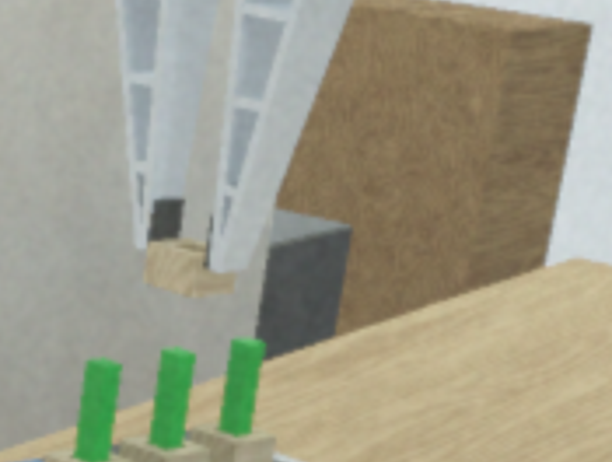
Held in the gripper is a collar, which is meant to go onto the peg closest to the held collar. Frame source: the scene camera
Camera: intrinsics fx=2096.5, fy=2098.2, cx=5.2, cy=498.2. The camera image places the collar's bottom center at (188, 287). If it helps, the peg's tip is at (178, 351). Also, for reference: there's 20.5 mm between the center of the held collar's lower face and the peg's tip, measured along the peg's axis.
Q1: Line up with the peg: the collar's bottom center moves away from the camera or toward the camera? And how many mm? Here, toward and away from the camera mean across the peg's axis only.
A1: Unclear from this view: probably between 10.0 mm toward and 10.0 mm away. A closer look or another angle would help.

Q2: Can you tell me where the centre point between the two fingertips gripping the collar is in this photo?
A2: (190, 258)

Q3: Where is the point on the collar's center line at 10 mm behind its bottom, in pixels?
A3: (192, 256)

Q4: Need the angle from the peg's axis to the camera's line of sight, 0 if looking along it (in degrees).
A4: 76

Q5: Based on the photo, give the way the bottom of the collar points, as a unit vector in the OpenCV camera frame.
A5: [-0.12, 0.94, 0.32]

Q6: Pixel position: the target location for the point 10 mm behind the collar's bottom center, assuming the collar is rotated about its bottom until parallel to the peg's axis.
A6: (192, 256)

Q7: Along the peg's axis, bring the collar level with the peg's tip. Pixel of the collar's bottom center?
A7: (178, 351)
